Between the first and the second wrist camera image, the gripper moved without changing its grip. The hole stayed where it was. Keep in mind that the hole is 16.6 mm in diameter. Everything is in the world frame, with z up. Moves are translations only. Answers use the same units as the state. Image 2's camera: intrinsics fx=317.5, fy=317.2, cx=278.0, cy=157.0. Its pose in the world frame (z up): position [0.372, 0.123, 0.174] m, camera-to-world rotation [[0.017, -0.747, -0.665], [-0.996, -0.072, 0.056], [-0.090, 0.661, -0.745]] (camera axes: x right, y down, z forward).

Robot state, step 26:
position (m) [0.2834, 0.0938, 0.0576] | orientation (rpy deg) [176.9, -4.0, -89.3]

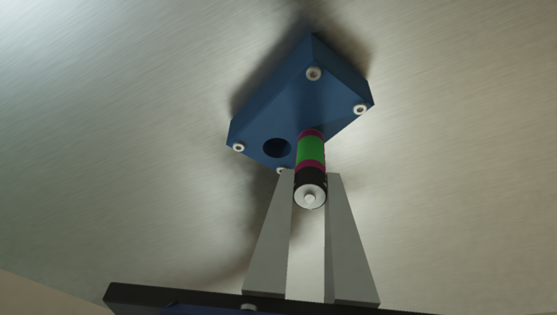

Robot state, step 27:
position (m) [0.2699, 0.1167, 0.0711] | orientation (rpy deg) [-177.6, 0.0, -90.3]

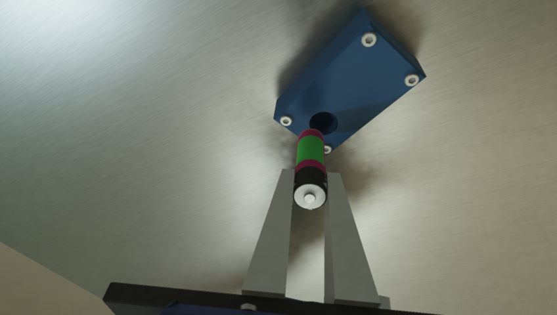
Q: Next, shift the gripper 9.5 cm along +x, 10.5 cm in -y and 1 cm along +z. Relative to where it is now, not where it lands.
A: [0.0950, -0.1050, 0.0100]

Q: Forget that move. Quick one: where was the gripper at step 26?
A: [0.2834, 0.0938, 0.0576]
